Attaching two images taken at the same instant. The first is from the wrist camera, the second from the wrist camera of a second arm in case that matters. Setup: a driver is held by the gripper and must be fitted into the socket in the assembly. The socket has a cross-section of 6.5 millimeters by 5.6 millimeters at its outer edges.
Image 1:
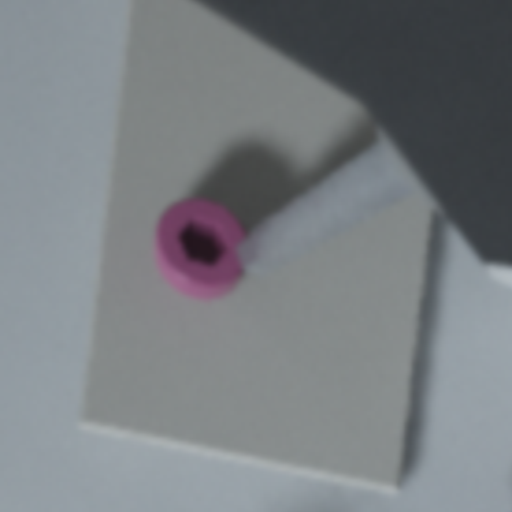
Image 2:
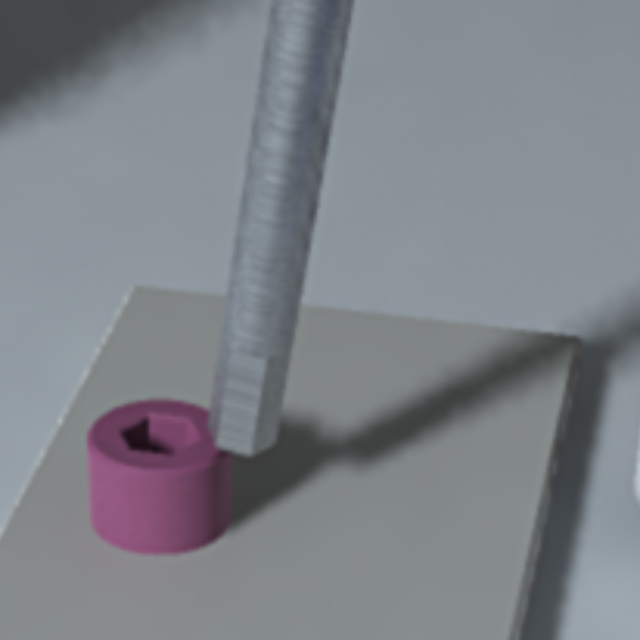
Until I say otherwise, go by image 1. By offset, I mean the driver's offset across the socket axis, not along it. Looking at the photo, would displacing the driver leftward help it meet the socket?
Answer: Yes
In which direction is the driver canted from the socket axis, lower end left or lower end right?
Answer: left
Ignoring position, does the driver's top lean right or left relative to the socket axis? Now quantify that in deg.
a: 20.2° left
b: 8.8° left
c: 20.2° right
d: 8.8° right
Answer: d
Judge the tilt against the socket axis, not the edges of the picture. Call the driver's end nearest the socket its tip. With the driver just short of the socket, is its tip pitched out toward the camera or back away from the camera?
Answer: Back away from the camera
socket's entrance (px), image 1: (203, 241)
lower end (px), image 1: (256, 255)
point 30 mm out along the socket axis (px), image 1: (219, 175)
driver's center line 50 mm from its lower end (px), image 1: (360, 189)
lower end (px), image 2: (240, 438)
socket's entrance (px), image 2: (159, 433)
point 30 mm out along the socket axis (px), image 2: (153, 83)
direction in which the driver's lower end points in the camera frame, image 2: [-0.15, 0.70, 0.70]
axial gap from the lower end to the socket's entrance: 0.5 mm
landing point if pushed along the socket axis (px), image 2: (240, 443)
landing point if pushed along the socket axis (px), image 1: (255, 256)
